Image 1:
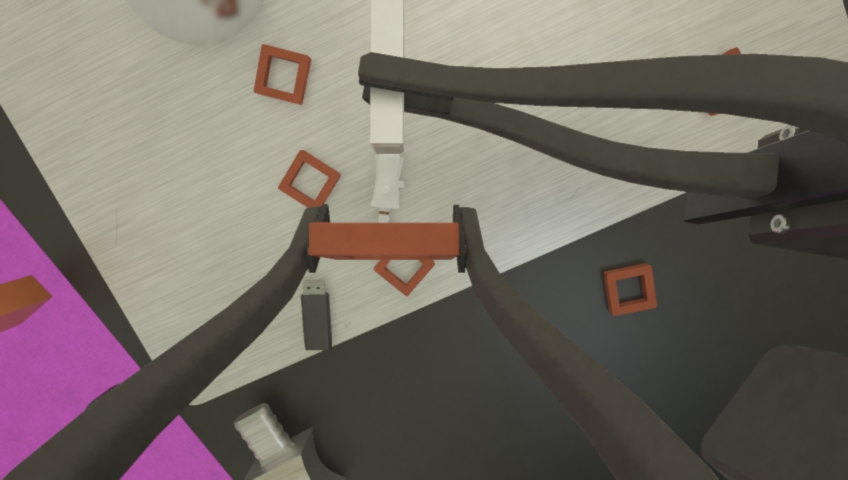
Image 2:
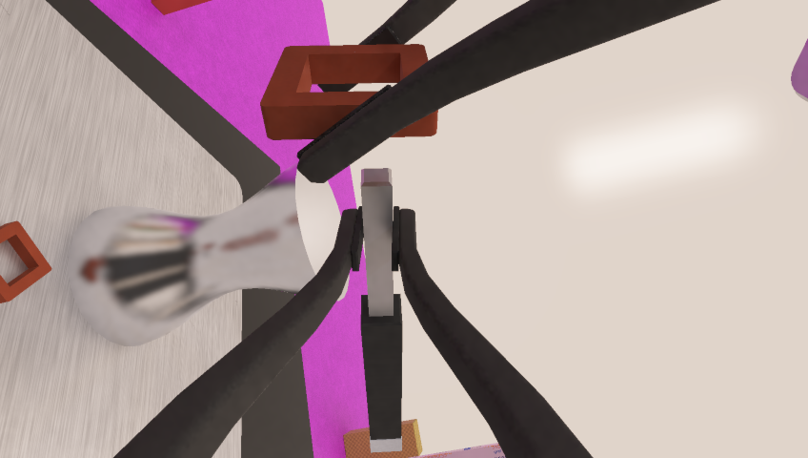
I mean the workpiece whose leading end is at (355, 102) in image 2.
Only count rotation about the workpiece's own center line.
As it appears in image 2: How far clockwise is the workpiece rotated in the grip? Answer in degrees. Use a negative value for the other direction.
-1.3
